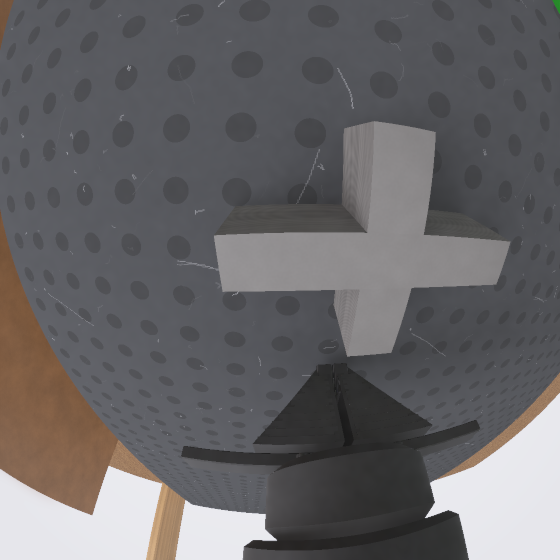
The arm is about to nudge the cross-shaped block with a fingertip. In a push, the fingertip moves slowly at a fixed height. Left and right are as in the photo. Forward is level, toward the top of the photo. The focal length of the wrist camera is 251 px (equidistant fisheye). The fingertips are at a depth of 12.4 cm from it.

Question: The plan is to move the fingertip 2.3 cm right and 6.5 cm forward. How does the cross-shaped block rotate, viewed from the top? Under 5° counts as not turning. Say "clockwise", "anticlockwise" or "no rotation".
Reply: anticlockwise
